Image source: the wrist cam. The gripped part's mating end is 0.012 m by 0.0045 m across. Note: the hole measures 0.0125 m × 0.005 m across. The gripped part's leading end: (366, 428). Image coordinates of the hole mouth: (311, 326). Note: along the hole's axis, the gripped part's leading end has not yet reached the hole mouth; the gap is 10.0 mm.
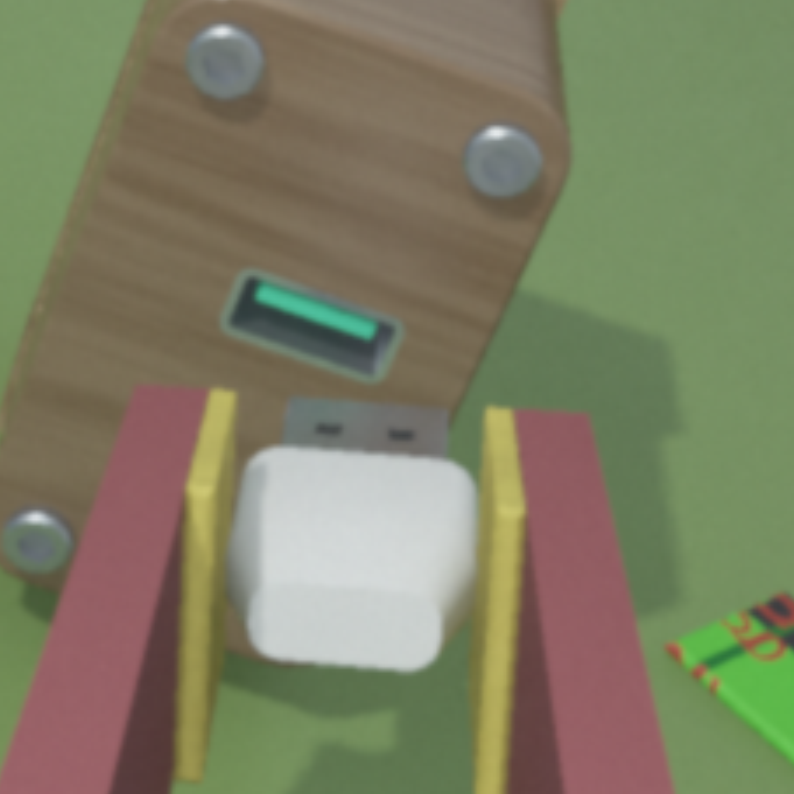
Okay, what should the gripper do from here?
Swing the gripped part's rear end 8° away from the camera, pivoting on its tip. Roll it 18° clockwise, as seen from its rear end. Shift the gripped part 4.8 mm left and 2.6 mm towards the camera. Then slide it straight in.
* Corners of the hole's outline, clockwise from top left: (247, 274), (397, 326), (374, 377), (226, 325)
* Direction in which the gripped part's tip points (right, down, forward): [0.10, -0.28, 0.96]
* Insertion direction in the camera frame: [0.08, -0.42, 0.91]
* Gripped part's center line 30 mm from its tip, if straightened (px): (353, 683)
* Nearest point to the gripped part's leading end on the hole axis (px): (305, 393)
